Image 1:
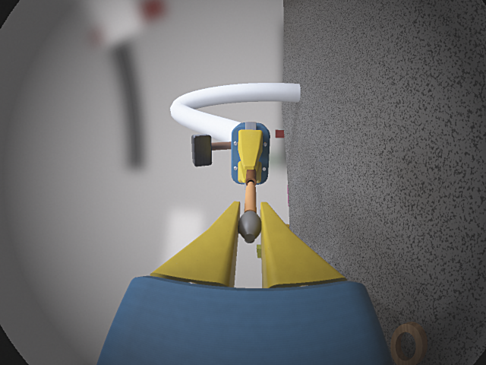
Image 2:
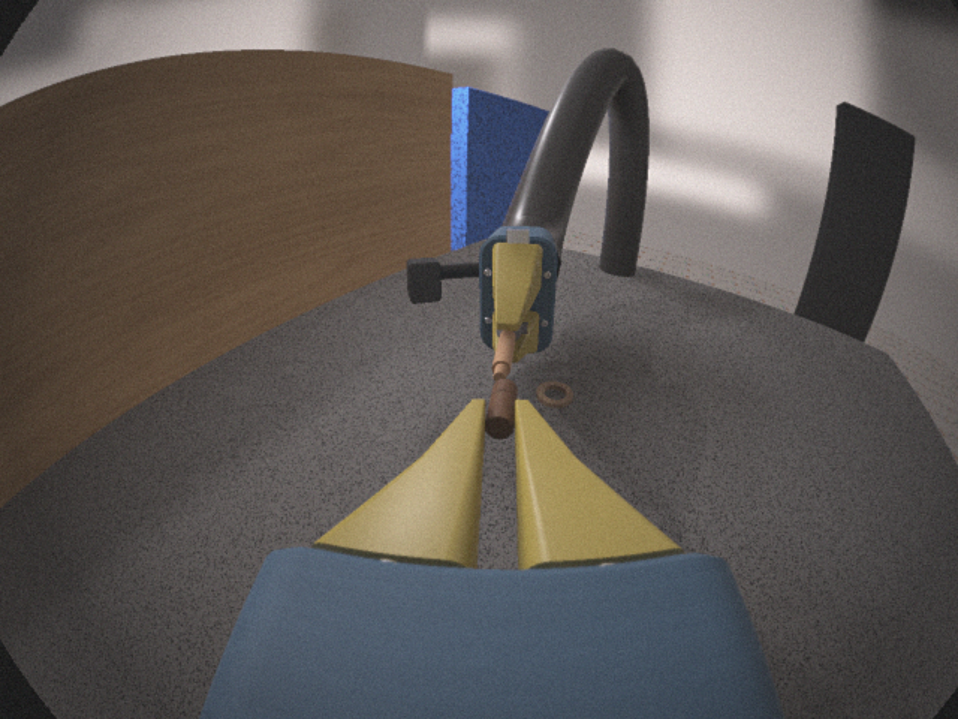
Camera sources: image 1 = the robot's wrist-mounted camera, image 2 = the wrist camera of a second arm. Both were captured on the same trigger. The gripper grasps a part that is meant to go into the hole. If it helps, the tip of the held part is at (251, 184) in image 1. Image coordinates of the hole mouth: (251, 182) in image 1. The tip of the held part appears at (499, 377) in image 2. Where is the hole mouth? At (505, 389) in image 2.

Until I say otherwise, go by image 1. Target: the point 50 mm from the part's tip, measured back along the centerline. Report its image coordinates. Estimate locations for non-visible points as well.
(250, 224)

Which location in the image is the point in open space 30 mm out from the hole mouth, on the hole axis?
(250, 201)

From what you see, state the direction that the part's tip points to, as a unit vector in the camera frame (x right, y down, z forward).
[0.01, -0.43, 0.90]

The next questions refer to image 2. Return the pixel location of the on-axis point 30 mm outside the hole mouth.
(511, 354)

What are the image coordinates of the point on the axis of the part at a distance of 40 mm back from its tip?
(507, 337)

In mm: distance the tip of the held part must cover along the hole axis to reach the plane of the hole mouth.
8.8 mm

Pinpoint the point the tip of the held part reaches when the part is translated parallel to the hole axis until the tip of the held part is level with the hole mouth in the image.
(497, 389)

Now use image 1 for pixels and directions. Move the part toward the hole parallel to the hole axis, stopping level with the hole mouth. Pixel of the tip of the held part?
(251, 179)

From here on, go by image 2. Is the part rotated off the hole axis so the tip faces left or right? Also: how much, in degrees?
0.0°

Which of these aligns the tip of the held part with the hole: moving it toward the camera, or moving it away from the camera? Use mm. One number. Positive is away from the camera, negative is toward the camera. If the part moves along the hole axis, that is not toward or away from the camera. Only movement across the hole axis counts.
-0.5

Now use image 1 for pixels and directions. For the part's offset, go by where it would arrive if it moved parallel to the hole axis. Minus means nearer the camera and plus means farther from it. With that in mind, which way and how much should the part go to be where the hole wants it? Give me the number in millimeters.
+3.1 mm

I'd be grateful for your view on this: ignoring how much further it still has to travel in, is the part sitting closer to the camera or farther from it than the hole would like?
closer
